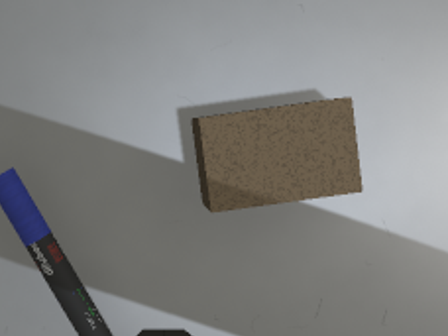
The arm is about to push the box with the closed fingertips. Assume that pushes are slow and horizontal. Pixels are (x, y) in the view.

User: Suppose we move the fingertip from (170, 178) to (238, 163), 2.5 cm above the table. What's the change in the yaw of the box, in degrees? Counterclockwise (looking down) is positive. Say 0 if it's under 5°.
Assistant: 0
